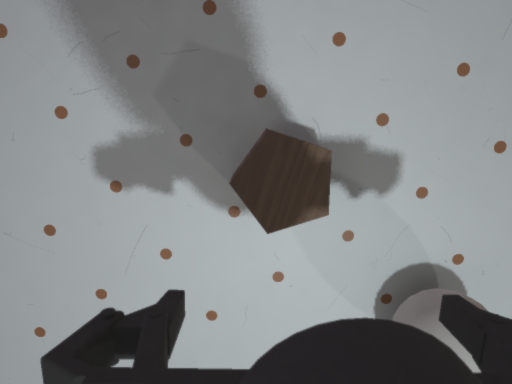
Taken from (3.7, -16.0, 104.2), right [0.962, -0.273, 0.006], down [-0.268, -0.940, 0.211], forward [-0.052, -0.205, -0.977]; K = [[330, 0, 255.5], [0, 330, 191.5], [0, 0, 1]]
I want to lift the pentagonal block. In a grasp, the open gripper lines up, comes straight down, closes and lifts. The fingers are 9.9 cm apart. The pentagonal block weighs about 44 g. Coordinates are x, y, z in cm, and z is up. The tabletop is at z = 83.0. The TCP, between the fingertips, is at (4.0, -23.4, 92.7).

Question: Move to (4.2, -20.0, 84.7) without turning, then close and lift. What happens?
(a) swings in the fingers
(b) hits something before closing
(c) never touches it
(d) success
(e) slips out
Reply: d

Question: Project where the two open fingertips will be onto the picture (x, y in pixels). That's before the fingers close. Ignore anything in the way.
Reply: (197, 182) and (361, 185)

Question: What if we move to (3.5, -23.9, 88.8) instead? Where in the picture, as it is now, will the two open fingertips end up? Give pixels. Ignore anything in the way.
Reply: (193, 272) and (388, 276)

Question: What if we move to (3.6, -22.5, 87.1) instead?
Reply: (194, 235) and (374, 238)

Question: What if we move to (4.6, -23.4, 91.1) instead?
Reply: (205, 280) and (433, 284)

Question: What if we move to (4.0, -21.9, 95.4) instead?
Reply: (150, 311) and (483, 317)
